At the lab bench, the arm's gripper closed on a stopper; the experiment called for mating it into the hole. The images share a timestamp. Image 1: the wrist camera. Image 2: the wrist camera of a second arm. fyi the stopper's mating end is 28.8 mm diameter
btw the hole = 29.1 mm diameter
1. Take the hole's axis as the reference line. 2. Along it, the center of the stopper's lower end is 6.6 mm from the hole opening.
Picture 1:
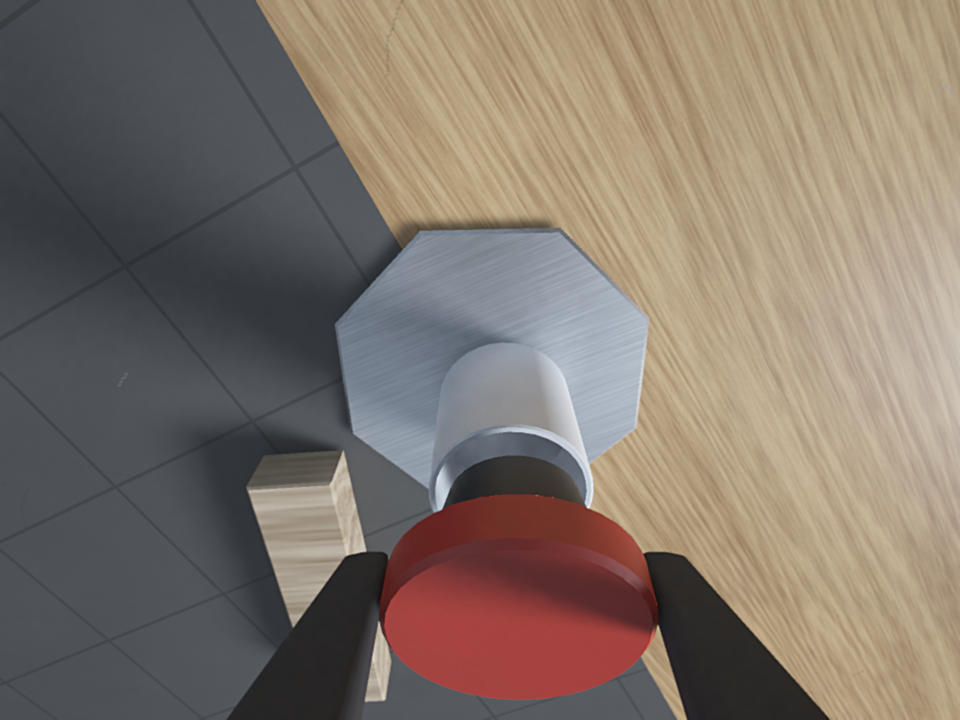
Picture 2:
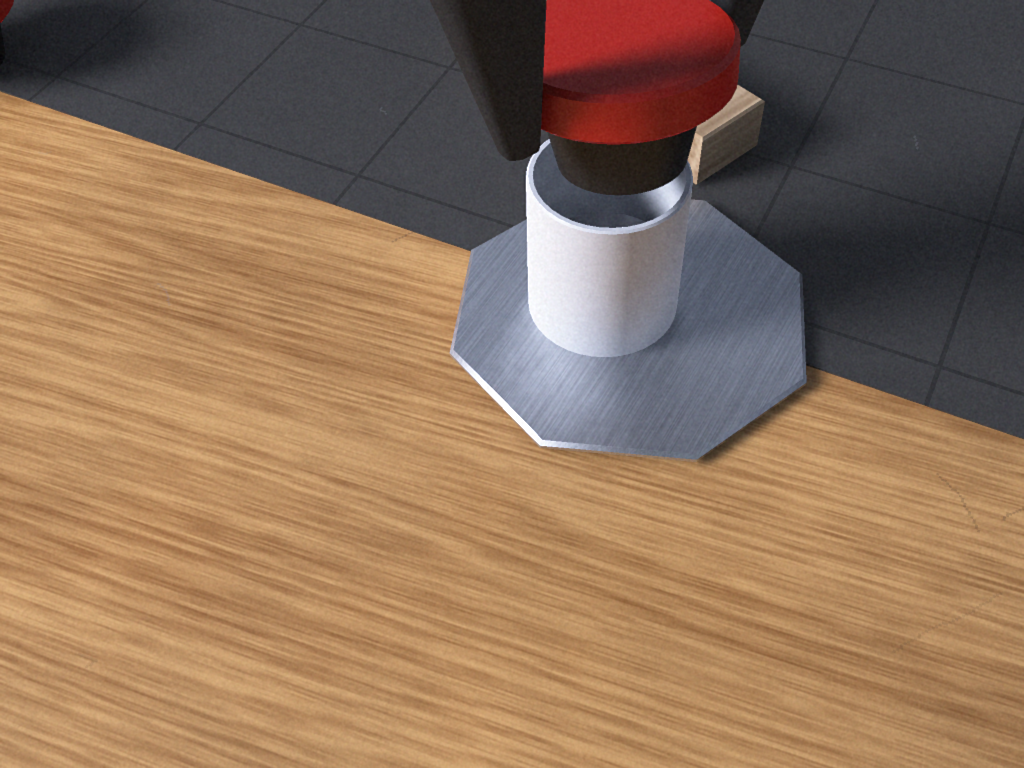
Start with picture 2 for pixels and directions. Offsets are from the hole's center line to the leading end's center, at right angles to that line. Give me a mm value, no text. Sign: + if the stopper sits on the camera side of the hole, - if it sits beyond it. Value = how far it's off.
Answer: 2.6
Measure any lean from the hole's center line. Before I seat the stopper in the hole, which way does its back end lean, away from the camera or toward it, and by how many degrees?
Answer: Away from the camera, by 7 degrees.
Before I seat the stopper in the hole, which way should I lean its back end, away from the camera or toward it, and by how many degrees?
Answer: Toward the camera, by 7 degrees.
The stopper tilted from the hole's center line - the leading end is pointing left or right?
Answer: Right
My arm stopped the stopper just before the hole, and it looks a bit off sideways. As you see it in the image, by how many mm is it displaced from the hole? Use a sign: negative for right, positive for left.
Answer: -2.2 mm
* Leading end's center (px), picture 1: (513, 504)
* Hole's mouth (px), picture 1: (510, 494)
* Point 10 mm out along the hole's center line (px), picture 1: (513, 532)
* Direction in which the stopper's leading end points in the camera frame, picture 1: [0.03, -0.57, 0.82]
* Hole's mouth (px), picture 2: (609, 174)
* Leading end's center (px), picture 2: (622, 157)
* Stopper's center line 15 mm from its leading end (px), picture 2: (620, 84)
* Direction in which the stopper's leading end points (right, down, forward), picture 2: [0.08, 0.71, 0.70]
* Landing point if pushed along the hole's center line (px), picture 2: (620, 184)
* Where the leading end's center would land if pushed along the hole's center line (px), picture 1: (512, 480)
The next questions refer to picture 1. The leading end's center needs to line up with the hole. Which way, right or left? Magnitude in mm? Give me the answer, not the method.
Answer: 0.4 mm left
